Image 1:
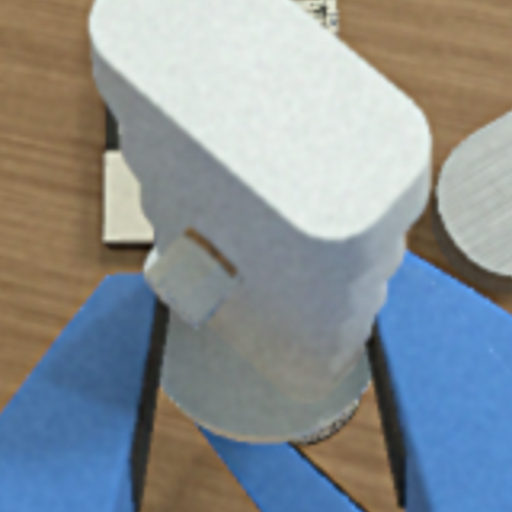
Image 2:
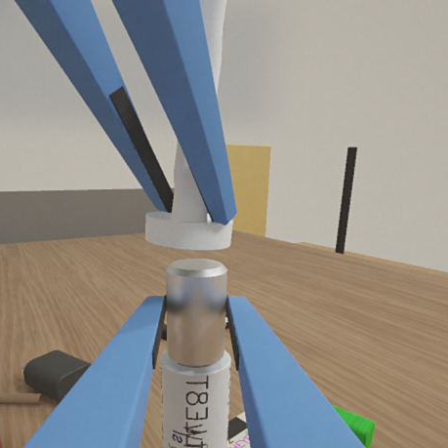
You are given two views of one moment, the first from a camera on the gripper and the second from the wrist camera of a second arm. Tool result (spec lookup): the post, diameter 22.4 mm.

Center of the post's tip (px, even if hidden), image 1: (267, 300)
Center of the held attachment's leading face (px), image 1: (264, 322)
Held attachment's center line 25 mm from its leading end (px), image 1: (262, 274)
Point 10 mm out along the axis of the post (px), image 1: (262, 286)
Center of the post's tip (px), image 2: (196, 263)
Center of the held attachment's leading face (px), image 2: (187, 241)
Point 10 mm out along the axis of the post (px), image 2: (196, 236)
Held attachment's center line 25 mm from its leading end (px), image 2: (193, 165)
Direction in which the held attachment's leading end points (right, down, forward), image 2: [-0.07, 0.94, 0.32]
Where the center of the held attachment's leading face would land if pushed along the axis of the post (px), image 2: (187, 265)
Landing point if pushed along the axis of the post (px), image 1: (268, 333)
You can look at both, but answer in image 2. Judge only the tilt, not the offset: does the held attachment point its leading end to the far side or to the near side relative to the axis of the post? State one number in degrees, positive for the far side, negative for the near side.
1
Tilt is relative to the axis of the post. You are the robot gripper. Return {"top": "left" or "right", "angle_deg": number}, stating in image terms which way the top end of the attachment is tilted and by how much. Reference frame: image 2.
{"top": "right", "angle_deg": 4}
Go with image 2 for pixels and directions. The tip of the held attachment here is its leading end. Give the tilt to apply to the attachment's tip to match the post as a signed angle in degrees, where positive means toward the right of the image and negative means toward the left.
+4°
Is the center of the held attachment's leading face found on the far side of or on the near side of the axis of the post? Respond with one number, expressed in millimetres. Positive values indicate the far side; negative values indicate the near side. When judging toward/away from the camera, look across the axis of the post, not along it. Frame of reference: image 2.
-2.9
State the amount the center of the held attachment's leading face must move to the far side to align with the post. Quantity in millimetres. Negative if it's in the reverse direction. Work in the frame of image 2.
2.9
